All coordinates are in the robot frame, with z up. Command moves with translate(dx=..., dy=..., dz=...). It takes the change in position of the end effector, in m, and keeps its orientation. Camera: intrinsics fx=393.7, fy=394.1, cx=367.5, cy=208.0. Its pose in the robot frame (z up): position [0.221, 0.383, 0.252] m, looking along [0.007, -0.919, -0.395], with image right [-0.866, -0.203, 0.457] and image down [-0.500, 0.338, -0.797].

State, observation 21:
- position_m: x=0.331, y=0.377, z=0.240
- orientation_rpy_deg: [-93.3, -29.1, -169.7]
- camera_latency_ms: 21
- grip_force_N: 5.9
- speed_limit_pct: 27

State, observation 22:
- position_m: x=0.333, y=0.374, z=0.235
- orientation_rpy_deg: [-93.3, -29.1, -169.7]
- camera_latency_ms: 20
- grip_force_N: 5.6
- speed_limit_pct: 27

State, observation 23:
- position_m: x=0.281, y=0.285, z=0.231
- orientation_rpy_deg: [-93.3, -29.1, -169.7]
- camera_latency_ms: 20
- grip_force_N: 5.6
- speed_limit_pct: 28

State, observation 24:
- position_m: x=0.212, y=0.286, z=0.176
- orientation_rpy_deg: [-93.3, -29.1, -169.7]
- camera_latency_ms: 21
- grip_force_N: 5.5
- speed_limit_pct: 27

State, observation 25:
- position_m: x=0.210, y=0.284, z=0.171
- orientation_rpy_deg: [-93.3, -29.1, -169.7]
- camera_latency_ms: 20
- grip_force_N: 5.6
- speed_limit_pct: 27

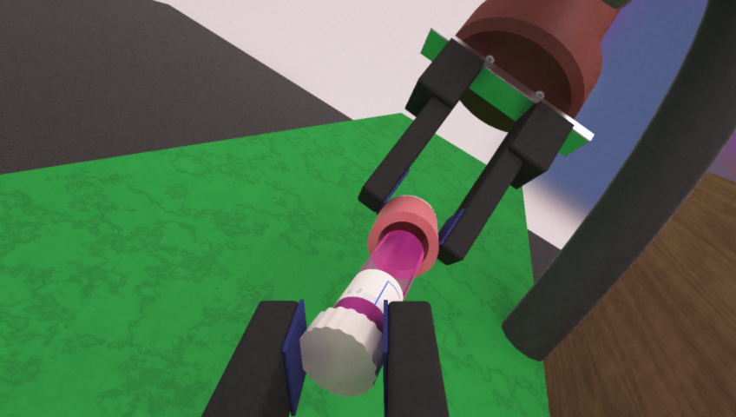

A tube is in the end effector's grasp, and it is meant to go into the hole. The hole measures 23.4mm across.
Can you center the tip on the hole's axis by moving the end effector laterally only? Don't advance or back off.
translate(dx=0.000, dy=0.000, dz=0.000)
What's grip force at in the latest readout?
5.6 N
